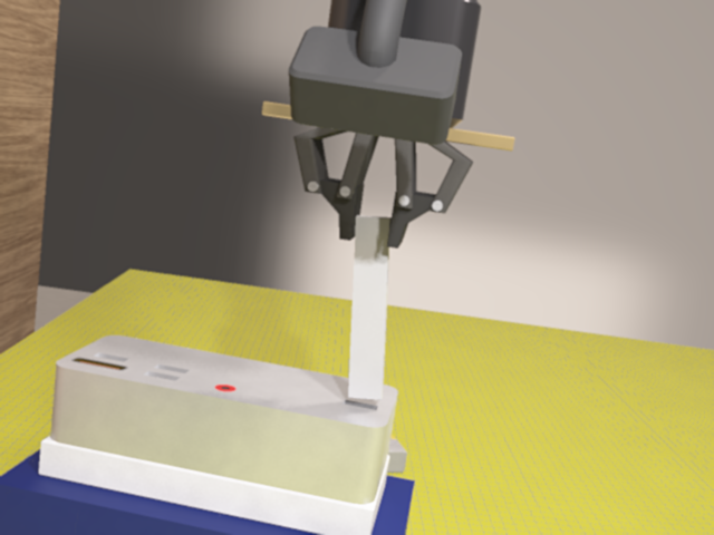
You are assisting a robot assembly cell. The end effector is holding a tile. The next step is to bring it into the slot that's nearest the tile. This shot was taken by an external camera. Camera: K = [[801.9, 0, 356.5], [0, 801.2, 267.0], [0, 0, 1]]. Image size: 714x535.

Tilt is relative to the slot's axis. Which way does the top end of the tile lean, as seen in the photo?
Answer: Left
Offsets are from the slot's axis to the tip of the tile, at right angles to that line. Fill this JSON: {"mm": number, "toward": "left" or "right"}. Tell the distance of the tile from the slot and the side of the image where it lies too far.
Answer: {"mm": 1.9, "toward": "right"}
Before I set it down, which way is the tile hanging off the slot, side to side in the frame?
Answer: Right
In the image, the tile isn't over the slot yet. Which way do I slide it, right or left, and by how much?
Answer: Left, 1.9 mm
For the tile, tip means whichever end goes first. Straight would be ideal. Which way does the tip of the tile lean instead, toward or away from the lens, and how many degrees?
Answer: Toward the lens, 3°
